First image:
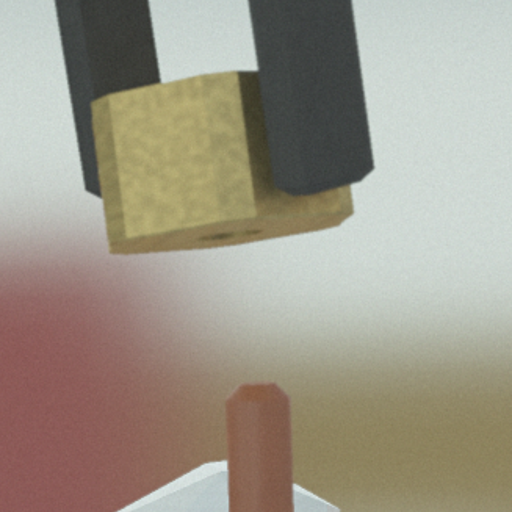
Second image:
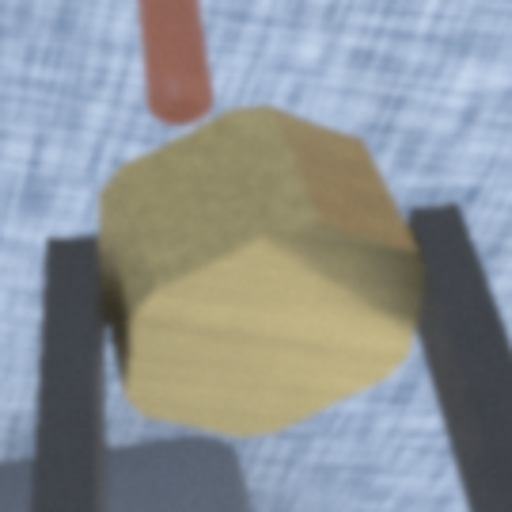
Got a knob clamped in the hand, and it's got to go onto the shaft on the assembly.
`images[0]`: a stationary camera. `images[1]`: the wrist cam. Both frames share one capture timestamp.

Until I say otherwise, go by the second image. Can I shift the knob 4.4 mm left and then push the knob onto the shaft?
Not yet. Tilt the knob's rear end 8 deg left, pivoting on its leading end. Then make that move, and push it straight on.
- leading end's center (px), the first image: [229, 235]
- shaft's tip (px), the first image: [257, 383]
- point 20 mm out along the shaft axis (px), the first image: [253, 229]
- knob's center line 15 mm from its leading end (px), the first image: [214, 123]
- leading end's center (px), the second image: [234, 218]
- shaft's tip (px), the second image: [182, 111]
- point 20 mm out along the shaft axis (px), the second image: [196, 228]
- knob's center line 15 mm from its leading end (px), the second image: [269, 315]
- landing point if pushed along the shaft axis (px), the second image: [217, 106]
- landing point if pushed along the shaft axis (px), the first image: [233, 381]
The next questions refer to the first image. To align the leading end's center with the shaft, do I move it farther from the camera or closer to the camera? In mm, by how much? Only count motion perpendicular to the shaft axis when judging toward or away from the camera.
closer, 3.0 mm
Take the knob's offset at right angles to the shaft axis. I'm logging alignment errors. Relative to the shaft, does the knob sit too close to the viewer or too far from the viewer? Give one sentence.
It sits too far from the viewer.
